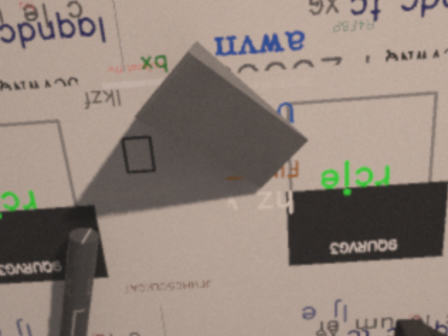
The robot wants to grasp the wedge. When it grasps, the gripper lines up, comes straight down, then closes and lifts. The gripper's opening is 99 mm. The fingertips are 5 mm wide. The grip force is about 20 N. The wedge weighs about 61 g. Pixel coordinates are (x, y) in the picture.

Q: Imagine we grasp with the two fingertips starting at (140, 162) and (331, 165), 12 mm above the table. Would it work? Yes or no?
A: No
